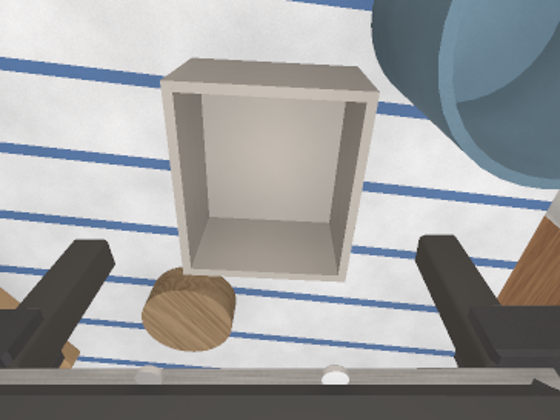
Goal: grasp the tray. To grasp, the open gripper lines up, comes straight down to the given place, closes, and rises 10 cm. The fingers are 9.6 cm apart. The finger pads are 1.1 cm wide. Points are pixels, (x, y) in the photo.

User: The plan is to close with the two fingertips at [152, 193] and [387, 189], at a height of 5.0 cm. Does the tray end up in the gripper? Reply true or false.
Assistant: false
